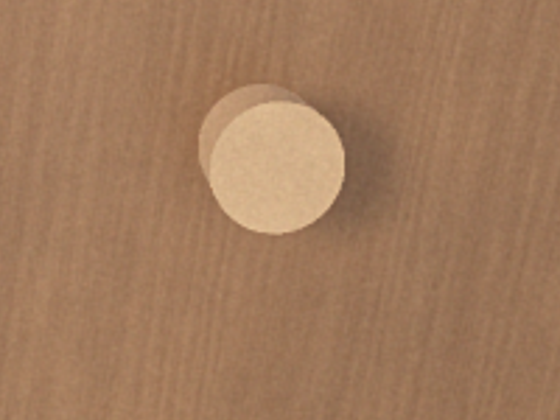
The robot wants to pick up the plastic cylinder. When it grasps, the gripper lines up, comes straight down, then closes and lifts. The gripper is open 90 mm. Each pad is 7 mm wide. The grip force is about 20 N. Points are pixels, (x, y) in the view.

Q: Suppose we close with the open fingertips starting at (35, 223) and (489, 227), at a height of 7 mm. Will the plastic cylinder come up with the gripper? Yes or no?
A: No
